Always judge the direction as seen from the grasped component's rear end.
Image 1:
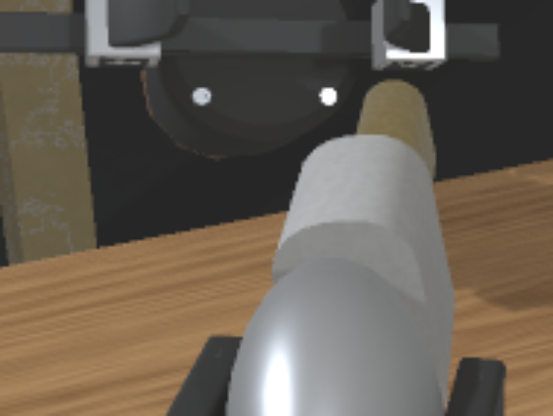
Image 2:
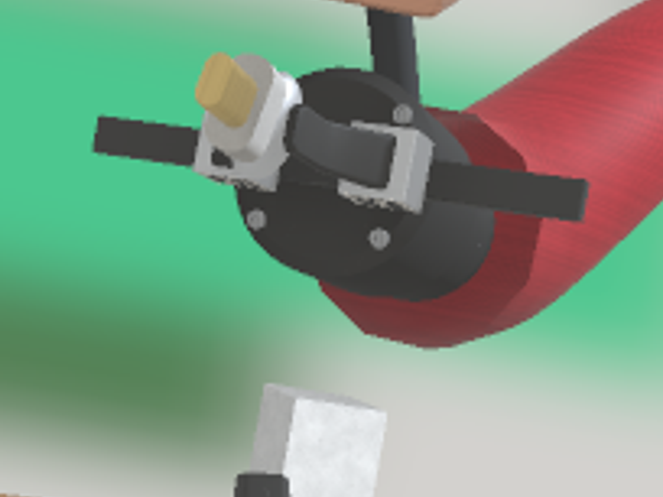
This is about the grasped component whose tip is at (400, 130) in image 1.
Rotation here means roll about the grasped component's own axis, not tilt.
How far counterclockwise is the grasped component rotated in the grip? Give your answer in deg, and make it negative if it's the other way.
10
